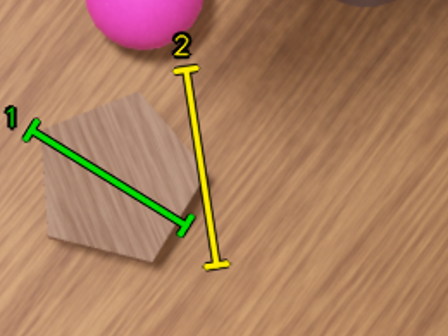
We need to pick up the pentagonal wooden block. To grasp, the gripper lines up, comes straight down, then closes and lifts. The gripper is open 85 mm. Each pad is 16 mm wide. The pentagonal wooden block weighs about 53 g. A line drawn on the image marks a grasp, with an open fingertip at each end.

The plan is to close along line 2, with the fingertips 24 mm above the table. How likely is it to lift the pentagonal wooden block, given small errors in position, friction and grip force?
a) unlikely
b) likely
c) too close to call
a
